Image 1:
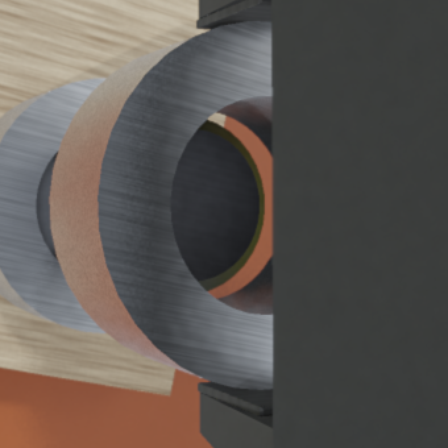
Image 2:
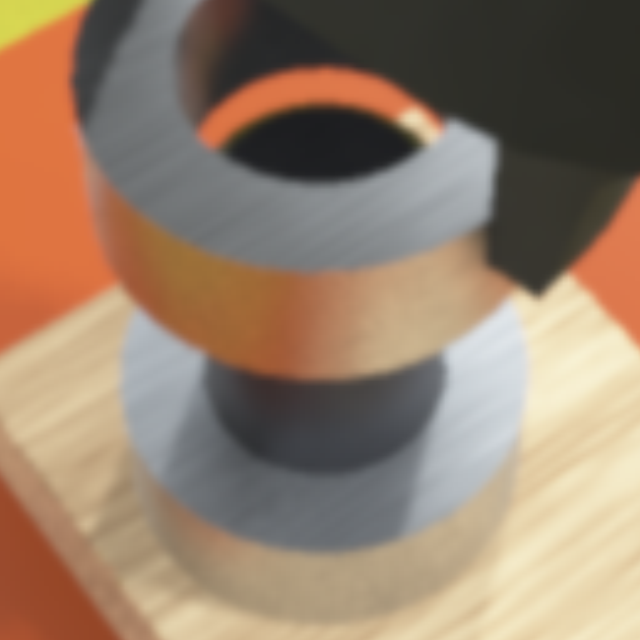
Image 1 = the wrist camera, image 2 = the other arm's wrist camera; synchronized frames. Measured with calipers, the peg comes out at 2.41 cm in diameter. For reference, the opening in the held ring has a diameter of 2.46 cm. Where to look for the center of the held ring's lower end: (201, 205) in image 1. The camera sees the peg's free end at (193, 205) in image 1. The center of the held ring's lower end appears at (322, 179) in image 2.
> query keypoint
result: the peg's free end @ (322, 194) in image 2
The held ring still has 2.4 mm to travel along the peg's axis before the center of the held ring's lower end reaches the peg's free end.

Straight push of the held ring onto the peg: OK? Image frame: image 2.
Yes. It's lined up and straight, so slide it straight on.
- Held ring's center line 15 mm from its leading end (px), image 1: (261, 205)
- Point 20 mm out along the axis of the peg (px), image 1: (272, 204)
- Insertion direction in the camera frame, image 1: [-0.35, 0.00, 0.94]
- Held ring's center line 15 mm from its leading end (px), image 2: (320, 77)
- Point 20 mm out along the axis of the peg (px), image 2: (320, 59)
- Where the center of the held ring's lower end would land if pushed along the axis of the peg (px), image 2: (322, 194)
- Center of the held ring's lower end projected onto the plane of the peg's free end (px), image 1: (193, 205)
